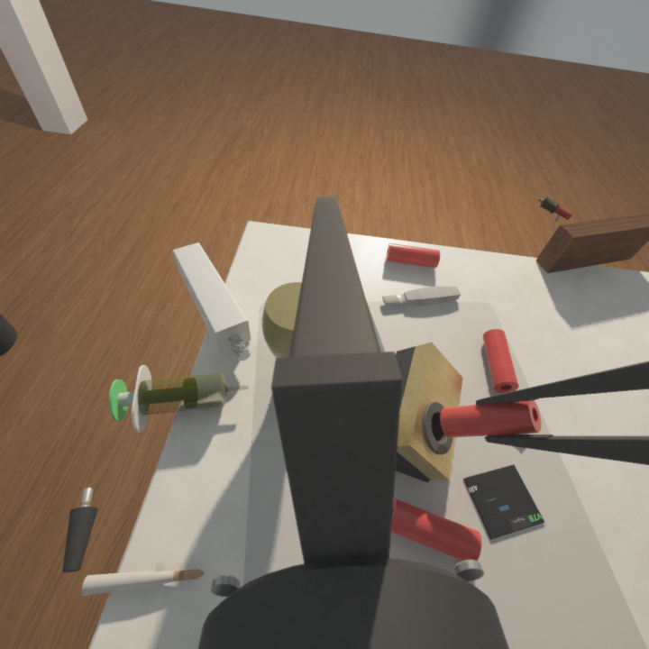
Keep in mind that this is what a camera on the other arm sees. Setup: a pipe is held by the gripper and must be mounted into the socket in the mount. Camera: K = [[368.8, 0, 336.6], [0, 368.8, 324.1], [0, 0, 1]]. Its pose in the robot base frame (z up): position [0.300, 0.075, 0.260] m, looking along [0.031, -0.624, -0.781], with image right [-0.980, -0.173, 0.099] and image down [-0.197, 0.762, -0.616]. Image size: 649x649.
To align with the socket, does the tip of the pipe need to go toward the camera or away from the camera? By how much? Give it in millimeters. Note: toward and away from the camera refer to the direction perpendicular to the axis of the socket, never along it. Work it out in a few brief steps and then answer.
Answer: Leading end at (447, 422), socket at (439, 427)
Gap along the axis ≈ 6.2 mm
Pushed straight in, it lands at (439, 423)
Its miss has a component of 0.1 px away from the camera
Scale that way ≈ 0.79 px/mm
Offset = 0.1 / 0.79 = 0.1 mm
=> Toward, 0.1 mm
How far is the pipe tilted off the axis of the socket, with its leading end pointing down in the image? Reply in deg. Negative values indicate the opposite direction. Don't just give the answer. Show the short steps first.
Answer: Leading end at (447, 422)
50 mm back along its center line: (529, 415)
If it were straight, that would be at (527, 414)
The difference has a component of 1.0 px down in the image
At about 1.87 px/mm, that's 1.0 / 1.87 = 0.5 mm
Its rear end leans asin(0.5 / 50) = 1° that way, so its leading end points up in the image
=> -1
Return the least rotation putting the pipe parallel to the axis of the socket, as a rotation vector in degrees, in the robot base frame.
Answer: [0, 2, 0]
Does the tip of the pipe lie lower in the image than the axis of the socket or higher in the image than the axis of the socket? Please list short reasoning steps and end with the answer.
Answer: Leading end at (447, 422), socket at (439, 427)
Gap along the axis ≈ 6.2 mm
Pushed straight in, it lands at (439, 423)
Its miss has a component of 4.2 px up in the image
Scale that way ≈ 1.58 px/mm
Offset = 4.2 / 1.58 = 2.7 mm
=> Higher
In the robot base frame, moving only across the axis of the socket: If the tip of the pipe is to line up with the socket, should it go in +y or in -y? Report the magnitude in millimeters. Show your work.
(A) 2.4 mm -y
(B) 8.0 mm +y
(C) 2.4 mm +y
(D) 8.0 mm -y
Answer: Move down in the image ≈ 2.6 mm, along [-0.28, 0.89, -0.36]
Move away from the camera ≈ -0.1 mm, along [-0.71, -0.45, -0.55]
y: 2.6 × 0.89 + -0.1 × -0.45 = 2.4 mm
=> C
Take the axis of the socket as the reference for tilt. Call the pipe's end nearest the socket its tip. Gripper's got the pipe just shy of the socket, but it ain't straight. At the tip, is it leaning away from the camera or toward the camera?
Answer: Toward
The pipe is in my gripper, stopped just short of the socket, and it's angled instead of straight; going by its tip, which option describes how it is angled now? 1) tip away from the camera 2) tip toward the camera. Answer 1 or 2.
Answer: 2
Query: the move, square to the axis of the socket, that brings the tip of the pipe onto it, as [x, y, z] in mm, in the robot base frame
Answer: [-0.7, 2.4, -0.9]
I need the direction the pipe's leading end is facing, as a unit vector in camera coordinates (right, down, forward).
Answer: [-0.72, 0.25, 0.65]
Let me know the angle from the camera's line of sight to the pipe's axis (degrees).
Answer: 63°
